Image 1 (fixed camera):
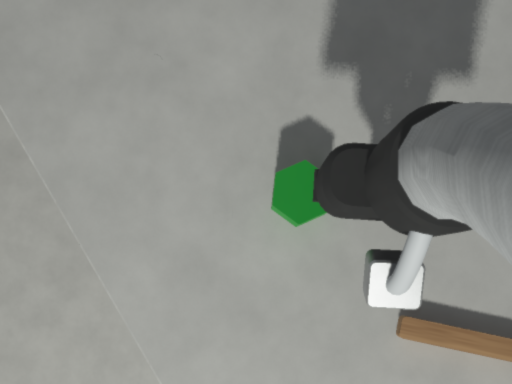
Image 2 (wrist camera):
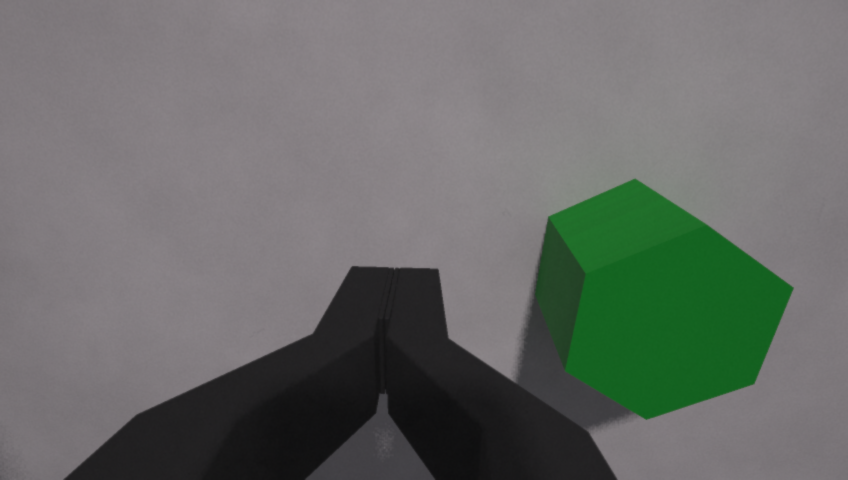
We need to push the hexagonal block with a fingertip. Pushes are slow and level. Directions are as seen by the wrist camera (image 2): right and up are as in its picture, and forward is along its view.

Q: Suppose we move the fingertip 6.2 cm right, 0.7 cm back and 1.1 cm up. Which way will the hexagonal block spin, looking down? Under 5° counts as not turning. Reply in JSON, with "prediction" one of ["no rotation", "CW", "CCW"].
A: {"prediction": "CW"}

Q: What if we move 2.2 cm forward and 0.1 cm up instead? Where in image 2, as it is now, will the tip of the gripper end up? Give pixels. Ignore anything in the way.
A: (399, 287)

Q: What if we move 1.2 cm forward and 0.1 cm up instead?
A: (397, 291)
